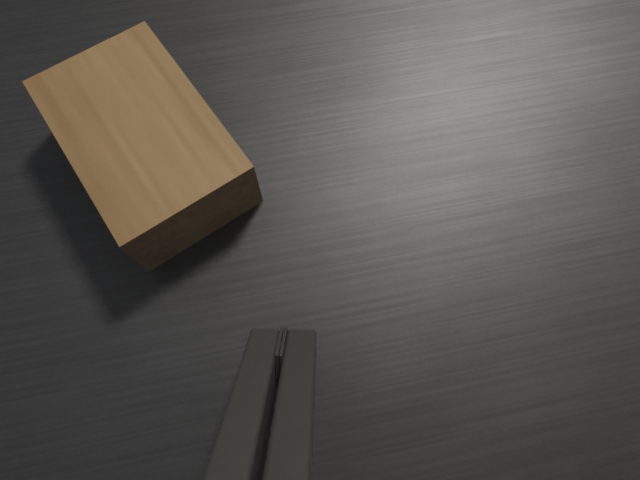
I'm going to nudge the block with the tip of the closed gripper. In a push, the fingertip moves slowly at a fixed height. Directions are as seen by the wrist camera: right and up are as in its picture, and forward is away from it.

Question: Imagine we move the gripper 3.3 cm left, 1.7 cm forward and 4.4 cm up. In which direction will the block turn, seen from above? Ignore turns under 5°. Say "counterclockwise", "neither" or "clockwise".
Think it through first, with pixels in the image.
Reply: The push goes from [284, 344] to [178, 184].
In the image, it goes mostly up.
The center of mass is at [146, 143].
The push's line passes through the center of mass.
Pushing up, through the center of mass, slides it with almost no turn.
Answer: neither

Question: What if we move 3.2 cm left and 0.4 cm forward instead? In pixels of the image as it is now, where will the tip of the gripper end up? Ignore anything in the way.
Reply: [167, 340]
